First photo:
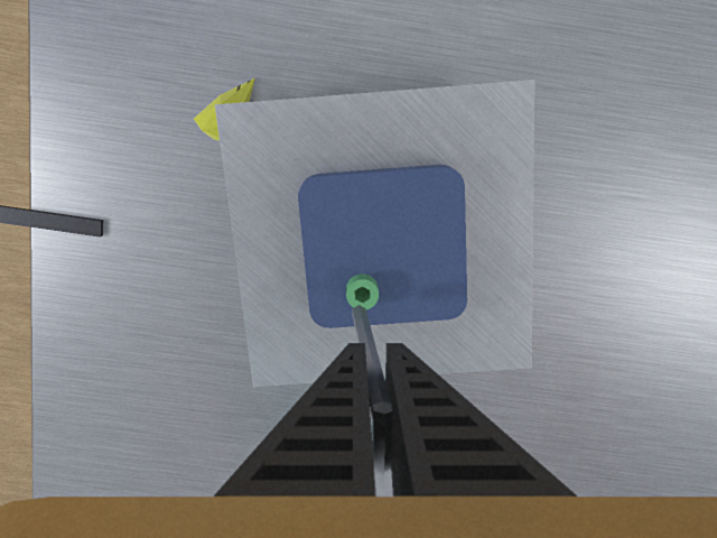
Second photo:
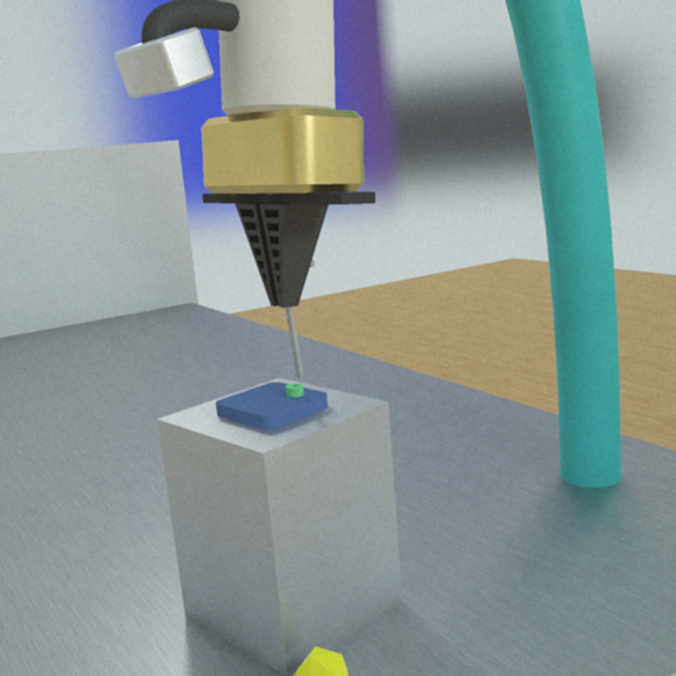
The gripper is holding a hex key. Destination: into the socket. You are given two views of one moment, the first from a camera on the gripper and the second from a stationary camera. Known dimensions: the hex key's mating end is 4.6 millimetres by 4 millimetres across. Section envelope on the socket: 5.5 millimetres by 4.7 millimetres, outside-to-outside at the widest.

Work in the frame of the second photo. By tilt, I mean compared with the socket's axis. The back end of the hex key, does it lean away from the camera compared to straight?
Yes

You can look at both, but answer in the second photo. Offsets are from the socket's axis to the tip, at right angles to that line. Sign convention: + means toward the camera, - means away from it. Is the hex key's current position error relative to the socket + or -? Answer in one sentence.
The error is -.

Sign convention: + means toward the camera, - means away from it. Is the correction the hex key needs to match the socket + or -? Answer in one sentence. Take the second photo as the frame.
The correction is +.

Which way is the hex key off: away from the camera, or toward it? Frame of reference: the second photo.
away

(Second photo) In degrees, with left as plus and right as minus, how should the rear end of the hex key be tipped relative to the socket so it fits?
-4°

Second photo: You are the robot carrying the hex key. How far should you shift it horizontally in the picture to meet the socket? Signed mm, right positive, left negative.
-3.7 mm
